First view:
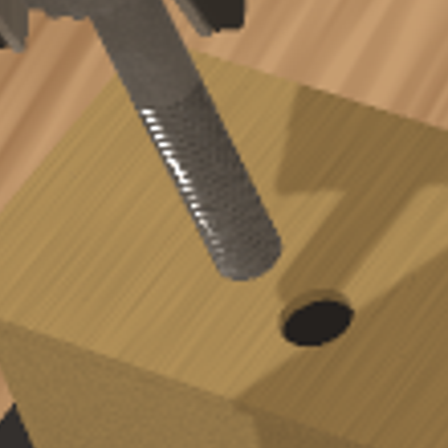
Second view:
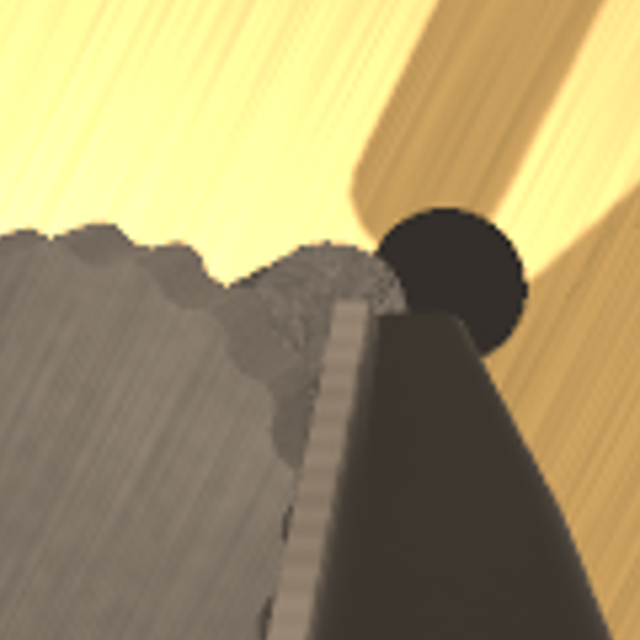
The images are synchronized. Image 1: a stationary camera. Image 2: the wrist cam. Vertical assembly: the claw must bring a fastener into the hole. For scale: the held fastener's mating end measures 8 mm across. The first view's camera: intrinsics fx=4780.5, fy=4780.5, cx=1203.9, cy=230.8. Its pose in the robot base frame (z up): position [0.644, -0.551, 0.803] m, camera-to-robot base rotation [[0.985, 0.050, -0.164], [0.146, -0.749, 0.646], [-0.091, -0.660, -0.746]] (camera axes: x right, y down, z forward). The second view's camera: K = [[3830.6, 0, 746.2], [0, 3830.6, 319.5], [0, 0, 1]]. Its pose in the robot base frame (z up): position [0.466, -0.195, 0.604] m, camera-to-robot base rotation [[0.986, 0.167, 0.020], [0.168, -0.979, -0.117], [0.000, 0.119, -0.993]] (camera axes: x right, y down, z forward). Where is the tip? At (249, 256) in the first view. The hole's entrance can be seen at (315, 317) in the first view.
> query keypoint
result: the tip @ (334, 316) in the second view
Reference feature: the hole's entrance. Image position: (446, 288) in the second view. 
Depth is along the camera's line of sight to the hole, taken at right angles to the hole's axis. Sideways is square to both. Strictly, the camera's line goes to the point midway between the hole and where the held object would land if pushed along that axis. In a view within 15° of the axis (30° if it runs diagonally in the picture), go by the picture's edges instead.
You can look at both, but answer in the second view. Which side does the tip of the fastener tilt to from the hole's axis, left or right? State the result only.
Right

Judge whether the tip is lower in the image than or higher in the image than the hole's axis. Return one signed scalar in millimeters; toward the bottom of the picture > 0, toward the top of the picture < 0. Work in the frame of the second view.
0
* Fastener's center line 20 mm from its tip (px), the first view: (190, 138)
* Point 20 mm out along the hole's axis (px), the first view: (274, 201)
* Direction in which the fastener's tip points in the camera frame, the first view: [0.17, 0.65, 0.74]
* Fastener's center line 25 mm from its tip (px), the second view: (226, 384)
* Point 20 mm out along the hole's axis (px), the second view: (414, 333)
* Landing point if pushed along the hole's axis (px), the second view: (356, 290)
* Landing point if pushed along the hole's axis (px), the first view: (273, 322)
